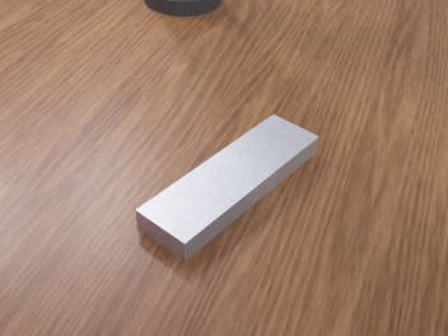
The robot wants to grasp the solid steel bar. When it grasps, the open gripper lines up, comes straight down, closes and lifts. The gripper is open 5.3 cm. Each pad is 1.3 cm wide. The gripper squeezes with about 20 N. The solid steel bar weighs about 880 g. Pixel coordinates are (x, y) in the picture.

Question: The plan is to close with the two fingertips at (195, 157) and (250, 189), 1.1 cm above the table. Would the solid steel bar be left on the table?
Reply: Yes
